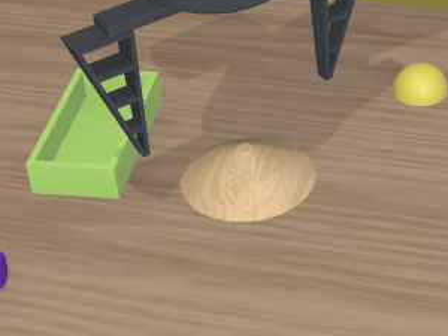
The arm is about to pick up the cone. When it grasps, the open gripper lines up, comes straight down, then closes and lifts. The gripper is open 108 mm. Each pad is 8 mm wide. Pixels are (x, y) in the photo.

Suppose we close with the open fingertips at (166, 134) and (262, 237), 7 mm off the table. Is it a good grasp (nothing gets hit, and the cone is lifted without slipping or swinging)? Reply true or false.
false
